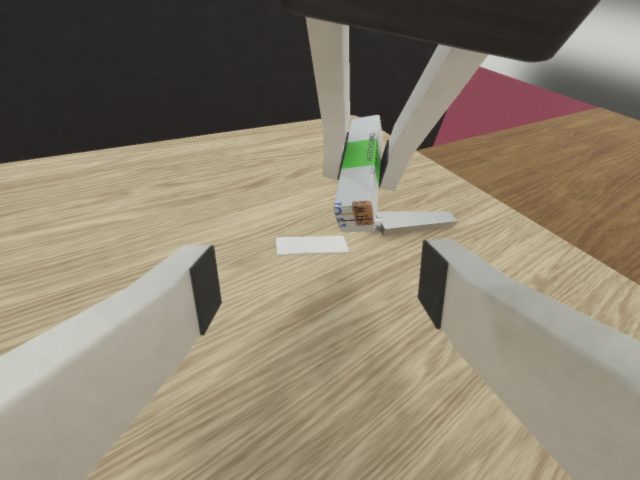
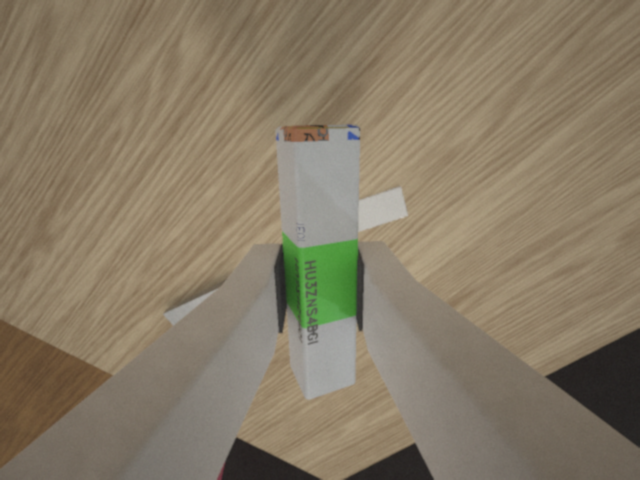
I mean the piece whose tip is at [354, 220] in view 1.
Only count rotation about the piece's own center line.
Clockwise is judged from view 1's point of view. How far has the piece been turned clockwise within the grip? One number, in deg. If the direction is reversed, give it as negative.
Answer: -22
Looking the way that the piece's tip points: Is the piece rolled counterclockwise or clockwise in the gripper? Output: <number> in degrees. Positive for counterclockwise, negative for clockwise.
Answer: -22
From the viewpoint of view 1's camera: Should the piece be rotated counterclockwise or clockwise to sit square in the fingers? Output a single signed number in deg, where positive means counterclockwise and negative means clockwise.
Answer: -22
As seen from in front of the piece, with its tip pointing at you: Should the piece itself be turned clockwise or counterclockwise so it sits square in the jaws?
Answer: clockwise
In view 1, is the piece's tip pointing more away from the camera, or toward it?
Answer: toward
